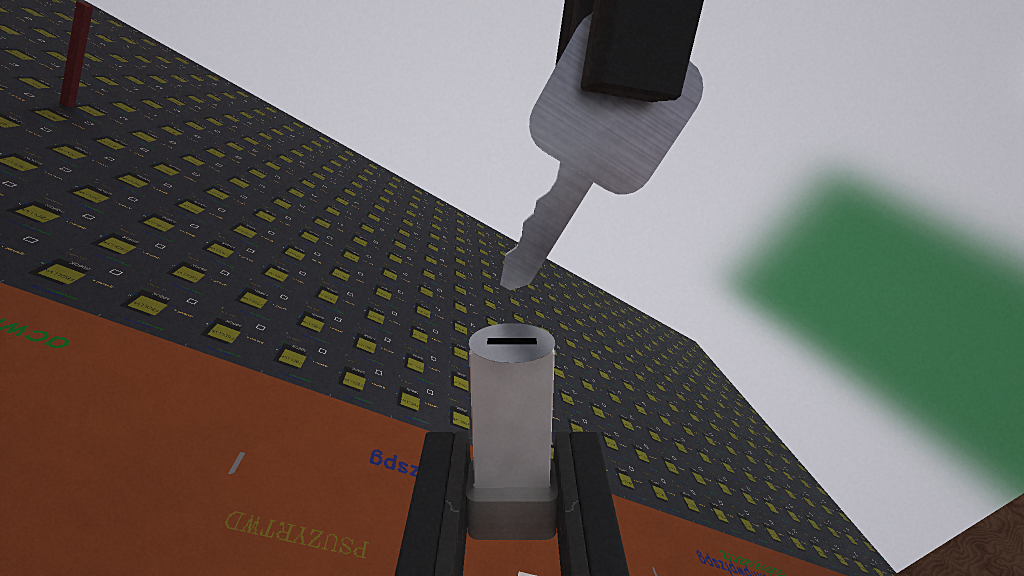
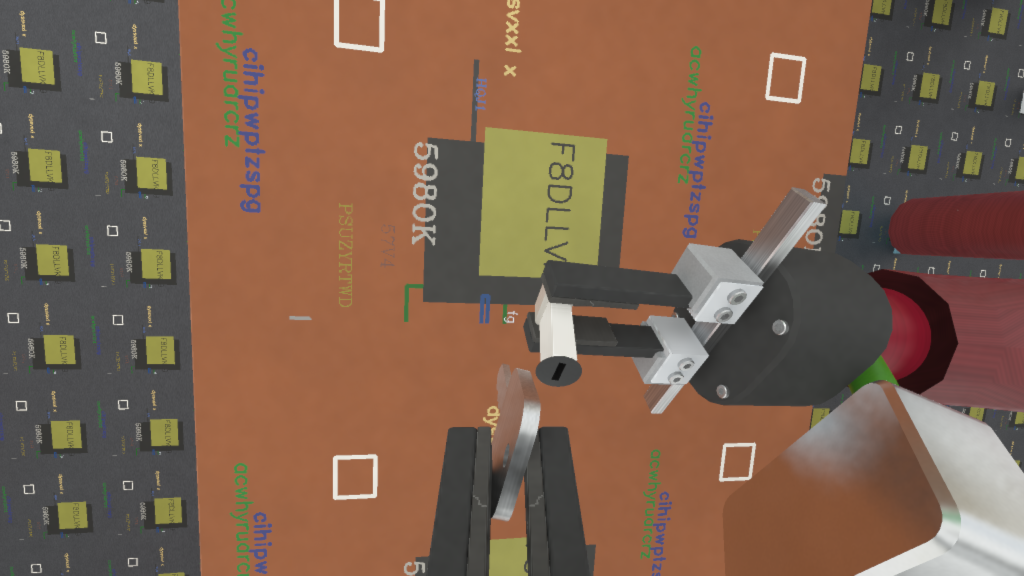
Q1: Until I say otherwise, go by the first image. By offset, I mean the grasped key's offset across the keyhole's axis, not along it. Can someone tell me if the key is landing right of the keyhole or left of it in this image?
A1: It's landing left of it.
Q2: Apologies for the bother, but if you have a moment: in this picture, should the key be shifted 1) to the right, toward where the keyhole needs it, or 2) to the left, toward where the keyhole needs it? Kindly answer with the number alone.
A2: 1
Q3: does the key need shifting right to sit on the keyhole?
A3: yes
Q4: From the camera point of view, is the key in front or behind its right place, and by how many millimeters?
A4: Behind, 16.3 mm
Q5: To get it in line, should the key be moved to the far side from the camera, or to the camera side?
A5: To the camera side, 16.3 mm.
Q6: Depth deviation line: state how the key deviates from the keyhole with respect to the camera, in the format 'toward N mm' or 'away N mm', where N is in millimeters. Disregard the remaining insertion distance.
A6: away 16.3 mm
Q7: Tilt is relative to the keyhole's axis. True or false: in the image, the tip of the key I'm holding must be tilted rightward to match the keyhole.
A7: True
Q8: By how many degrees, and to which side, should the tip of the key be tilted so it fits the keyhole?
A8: 30° to the right
